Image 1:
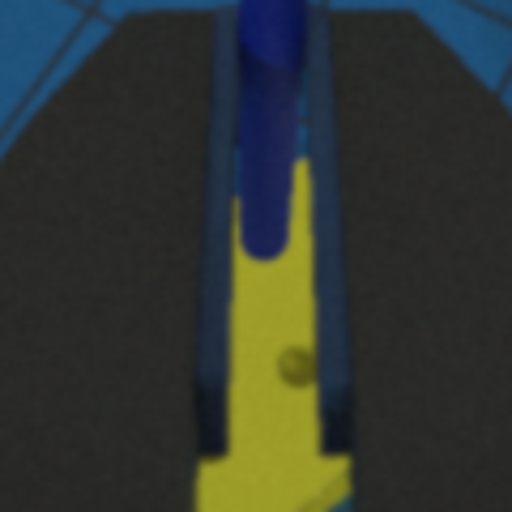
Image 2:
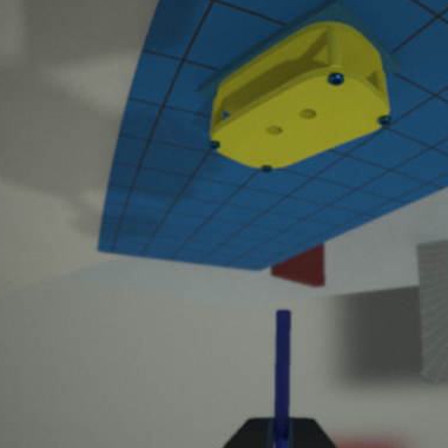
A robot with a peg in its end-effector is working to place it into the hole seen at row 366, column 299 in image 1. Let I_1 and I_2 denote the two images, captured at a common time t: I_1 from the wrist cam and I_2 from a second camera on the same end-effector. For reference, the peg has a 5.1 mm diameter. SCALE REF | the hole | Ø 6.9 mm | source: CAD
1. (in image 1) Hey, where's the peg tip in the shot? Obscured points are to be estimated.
(263,240)

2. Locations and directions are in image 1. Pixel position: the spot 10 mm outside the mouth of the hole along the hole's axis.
(301,347)

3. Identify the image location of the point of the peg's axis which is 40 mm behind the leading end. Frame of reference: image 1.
(271,54)

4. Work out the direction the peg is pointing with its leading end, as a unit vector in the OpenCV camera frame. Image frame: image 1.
[-0.01, 0.50, 0.87]

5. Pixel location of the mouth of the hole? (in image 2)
(274,130)

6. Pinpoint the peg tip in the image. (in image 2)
(283,310)

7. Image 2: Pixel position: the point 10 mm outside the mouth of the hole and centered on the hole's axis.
(273,151)

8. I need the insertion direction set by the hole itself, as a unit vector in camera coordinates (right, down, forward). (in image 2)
[-0.01, -0.97, 0.24]

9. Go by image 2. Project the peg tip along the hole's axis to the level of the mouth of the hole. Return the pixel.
(285,120)

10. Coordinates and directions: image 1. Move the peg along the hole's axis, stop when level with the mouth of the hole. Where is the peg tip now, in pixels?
(267,415)

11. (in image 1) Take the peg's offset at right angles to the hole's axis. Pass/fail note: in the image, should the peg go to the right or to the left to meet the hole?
To the right

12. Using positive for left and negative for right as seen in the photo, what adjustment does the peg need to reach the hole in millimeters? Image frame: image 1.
-4.9 mm

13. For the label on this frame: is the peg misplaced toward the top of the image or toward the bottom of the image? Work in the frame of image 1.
Bottom

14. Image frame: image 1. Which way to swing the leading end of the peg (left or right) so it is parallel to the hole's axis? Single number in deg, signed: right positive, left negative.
+1
